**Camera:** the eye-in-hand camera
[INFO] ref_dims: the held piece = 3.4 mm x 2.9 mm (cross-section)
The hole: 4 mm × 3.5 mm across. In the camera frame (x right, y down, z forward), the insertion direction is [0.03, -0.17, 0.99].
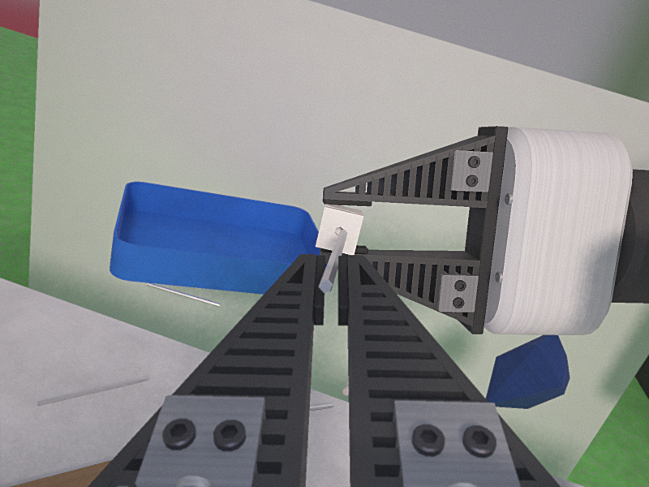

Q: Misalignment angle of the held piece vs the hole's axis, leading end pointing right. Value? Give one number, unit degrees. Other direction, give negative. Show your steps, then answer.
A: Leading end at (343, 233)
50 mm back along its center line: (334, 261)
If it were straight, that would be at (344, 260)
The difference has a component of 10.3 px left
At about 3.57 px/mm, that's 10.3 / 3.57 = 2.9 mm
Its back end leans asin(2.9 / 50) = 3° that way, so its leading end points right
=> 3
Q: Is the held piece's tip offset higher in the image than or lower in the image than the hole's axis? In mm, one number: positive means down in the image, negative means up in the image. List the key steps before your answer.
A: Leading end at (343, 233), hole at (339, 231)
Gap along the axis ≈ 18.4 mm
Pushed straight in, it lands at (343, 226)
Its miss has a component of 4.6 px up in the image
Scale that way ≈ 2.41 px/mm
Offset = 4.6 / 2.41 = 1.9 mm
=> -1.9
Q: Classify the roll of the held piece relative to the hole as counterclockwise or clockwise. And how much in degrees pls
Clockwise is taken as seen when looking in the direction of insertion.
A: Hard to tell from this view: probably between 19° clockwise and 11° counterclockwise. I'd look again from closer, or from another side.
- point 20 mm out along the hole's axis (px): (339, 239)
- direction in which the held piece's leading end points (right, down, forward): [0.09, -0.18, 0.98]
